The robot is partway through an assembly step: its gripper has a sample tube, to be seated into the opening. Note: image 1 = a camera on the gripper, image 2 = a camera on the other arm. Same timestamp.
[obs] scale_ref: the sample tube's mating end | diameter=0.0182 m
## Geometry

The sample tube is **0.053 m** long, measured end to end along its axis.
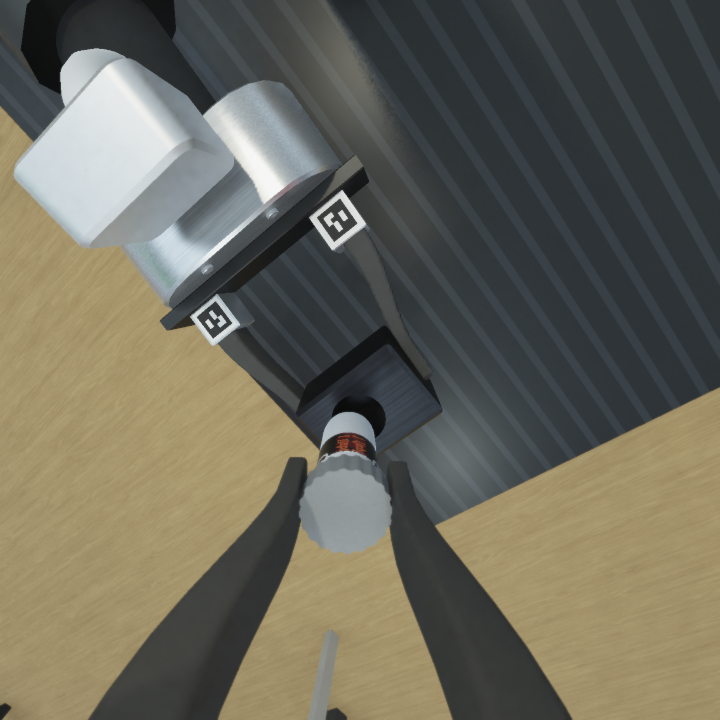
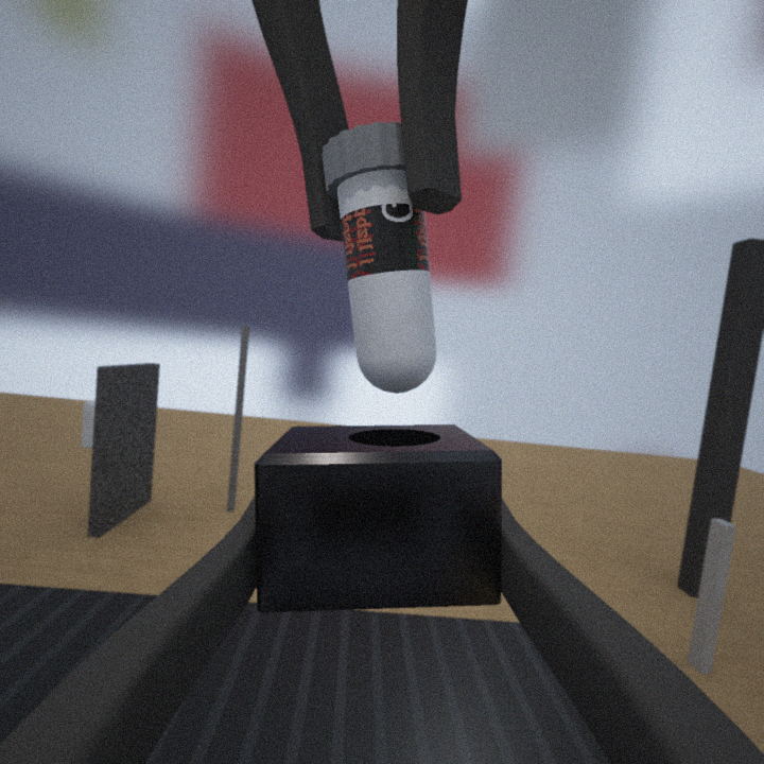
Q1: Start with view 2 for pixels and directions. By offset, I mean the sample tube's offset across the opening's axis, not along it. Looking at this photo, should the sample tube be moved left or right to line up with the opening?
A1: It should be moved left.
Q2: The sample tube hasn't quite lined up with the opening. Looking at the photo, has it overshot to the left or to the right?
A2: It has overshot to the right.
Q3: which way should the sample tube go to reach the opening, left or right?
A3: left
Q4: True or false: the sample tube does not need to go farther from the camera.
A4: False
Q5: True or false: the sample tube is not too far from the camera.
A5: True
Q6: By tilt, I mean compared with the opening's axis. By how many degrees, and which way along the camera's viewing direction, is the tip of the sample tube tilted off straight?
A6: 5.1° away from the camera
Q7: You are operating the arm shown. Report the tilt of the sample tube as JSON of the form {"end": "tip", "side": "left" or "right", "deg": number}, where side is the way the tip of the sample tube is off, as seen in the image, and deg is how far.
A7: {"end": "tip", "side": "right", "deg": 5.6}
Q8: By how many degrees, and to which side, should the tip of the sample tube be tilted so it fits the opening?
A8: 5.6° to the left
